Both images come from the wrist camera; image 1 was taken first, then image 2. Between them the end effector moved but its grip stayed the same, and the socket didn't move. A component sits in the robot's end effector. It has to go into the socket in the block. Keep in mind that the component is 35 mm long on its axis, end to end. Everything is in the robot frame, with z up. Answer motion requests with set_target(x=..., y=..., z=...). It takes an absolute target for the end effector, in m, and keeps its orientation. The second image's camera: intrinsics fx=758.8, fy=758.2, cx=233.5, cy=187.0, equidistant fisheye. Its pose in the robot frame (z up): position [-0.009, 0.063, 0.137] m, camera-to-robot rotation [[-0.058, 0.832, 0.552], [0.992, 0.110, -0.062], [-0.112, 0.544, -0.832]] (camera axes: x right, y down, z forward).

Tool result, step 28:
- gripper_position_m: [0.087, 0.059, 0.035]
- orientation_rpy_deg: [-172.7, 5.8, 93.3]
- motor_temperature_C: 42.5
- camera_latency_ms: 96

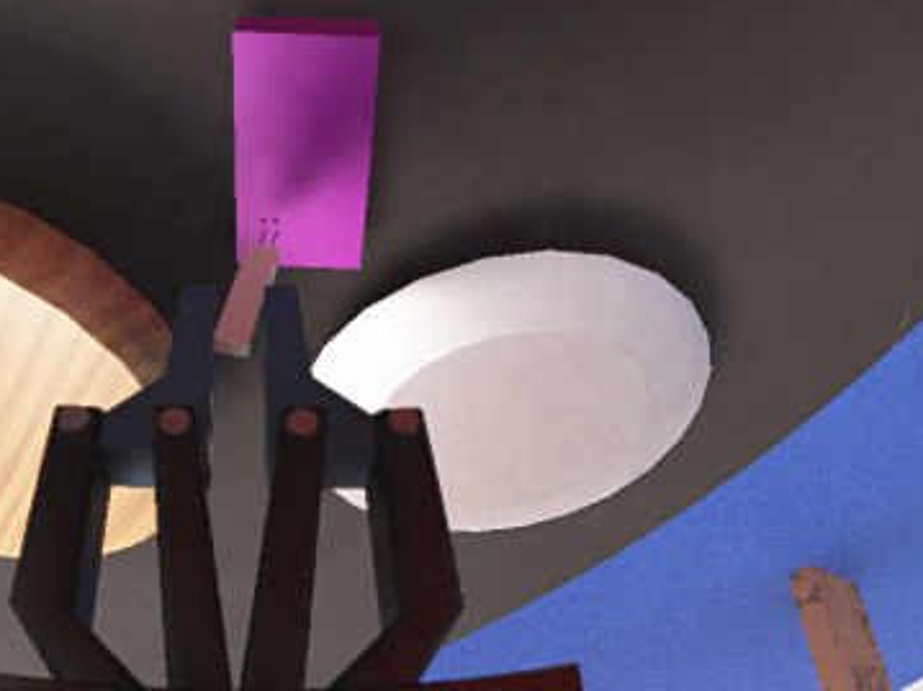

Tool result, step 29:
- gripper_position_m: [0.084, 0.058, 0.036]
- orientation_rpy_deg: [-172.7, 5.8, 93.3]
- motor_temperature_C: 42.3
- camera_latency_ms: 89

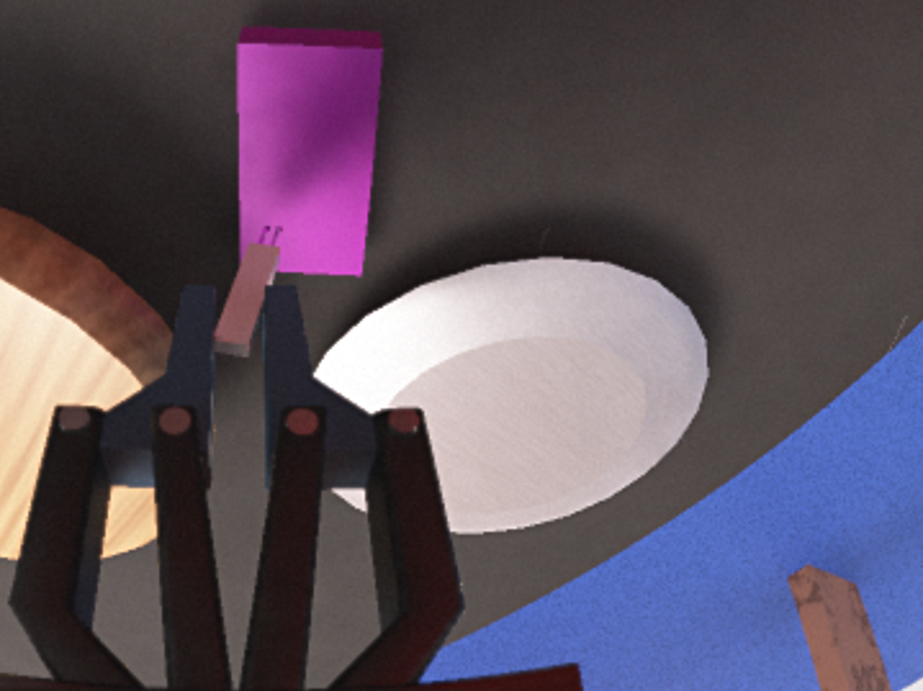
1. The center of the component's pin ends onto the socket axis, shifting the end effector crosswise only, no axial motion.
set_target(x=0.087, y=0.058, z=0.036)
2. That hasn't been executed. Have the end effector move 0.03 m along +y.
set_target(x=0.084, y=0.088, z=0.036)
